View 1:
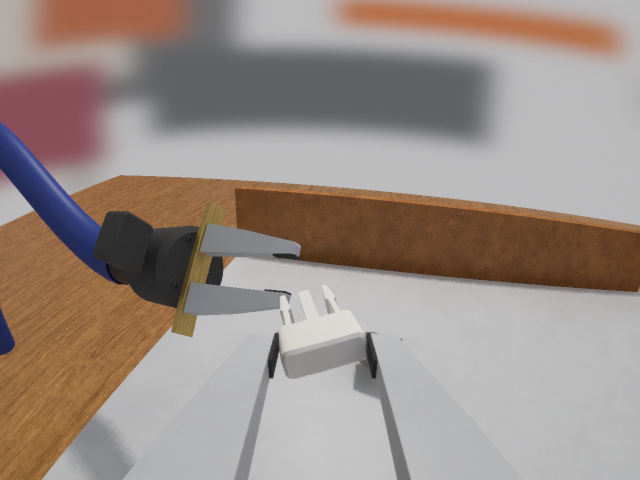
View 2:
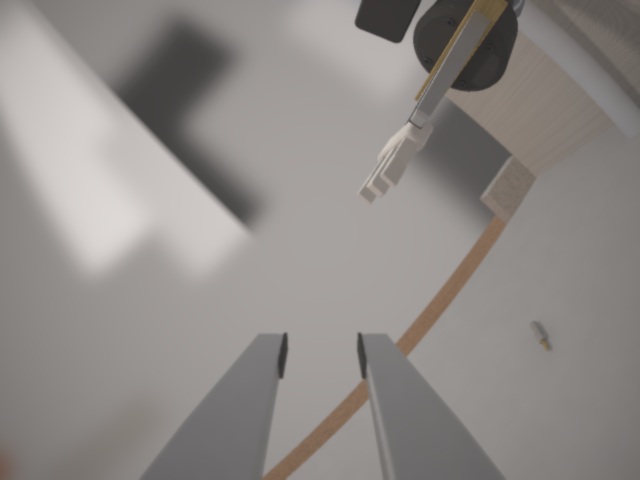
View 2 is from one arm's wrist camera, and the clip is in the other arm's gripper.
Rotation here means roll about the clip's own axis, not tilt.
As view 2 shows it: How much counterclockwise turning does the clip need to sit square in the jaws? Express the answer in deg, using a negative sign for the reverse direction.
12

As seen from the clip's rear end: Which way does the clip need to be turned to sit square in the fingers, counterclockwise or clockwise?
clockwise

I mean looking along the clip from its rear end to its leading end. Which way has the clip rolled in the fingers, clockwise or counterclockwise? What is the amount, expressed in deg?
counterclockwise, 12 degrees

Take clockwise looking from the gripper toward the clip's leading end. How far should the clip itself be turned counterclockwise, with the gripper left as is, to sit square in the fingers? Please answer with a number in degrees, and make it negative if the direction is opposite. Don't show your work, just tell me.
-12
